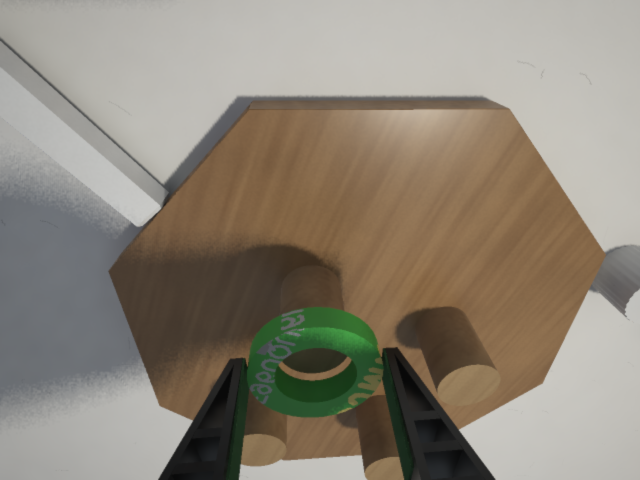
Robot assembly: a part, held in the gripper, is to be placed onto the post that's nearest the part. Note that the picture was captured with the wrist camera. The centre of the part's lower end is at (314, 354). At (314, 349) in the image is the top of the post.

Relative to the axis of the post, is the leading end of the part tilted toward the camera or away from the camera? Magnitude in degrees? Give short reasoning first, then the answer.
If it were straight, the part would be seen about 49° from end-on
It's seen about 49° from end-on
Its back end leans 49 - 49 = 0°
Answer: 0°

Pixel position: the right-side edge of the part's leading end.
(378, 350)

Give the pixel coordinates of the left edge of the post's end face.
(277, 351)

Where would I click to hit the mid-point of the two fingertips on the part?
(315, 364)

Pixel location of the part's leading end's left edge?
(250, 359)

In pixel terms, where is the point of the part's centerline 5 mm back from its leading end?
(315, 368)

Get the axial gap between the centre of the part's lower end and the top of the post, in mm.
2.4 mm

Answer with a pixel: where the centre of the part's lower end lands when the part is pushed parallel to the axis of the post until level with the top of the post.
(314, 348)

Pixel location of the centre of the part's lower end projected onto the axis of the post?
(314, 355)
